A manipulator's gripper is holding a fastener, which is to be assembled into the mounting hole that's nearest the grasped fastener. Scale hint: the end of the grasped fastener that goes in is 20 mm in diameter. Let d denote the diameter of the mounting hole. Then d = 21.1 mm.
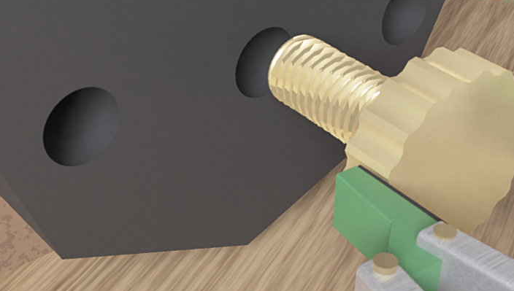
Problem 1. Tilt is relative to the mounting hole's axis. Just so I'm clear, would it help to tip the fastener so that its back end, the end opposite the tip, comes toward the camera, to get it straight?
No
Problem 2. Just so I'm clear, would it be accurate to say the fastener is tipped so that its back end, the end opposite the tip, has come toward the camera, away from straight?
Yes
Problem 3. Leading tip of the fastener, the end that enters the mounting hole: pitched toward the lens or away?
Away
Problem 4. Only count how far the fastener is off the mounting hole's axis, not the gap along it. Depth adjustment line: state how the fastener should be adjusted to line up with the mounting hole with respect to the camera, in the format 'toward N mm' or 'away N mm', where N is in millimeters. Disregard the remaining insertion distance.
toward 3.6 mm
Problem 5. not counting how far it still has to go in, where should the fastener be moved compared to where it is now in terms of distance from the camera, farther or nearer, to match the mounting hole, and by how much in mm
nearer, 3.6 mm
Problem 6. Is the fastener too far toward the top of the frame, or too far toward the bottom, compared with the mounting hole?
Too far toward the top
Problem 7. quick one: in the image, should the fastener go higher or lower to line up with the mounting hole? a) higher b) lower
b
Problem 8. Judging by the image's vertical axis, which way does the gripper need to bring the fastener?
Down
